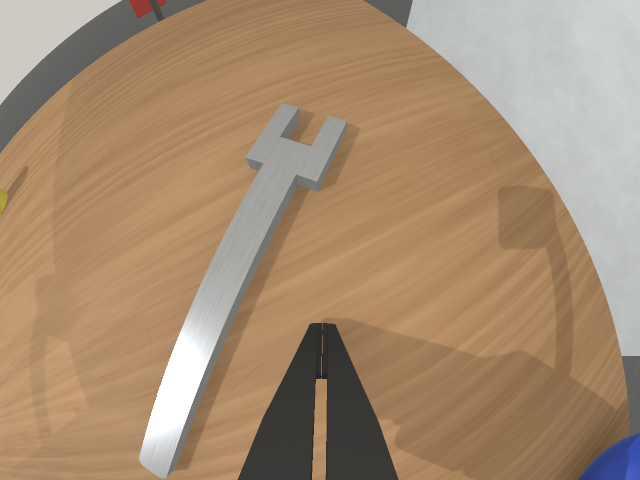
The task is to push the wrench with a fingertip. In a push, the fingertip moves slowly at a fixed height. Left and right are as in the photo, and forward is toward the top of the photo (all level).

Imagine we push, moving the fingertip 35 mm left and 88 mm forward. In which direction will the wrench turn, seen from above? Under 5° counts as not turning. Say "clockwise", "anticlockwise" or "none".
anticlockwise

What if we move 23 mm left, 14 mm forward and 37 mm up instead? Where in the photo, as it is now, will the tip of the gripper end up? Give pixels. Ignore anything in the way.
(262, 291)
